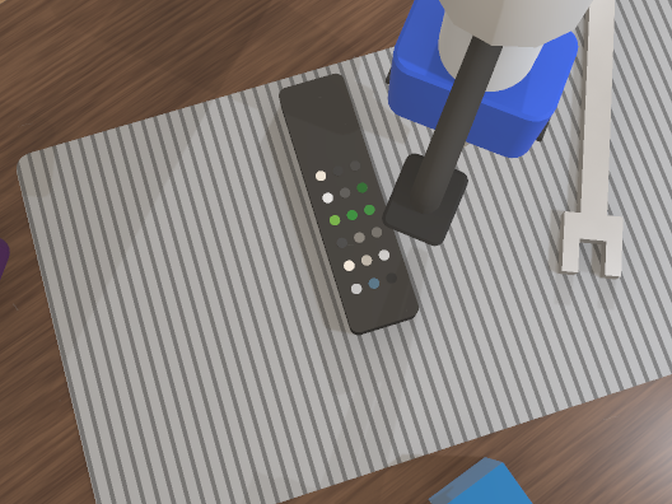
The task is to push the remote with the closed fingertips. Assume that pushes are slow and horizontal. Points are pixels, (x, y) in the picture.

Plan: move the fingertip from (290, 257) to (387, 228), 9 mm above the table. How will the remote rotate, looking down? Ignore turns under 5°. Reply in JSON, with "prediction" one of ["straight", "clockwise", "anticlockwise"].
{"prediction": "anticlockwise"}
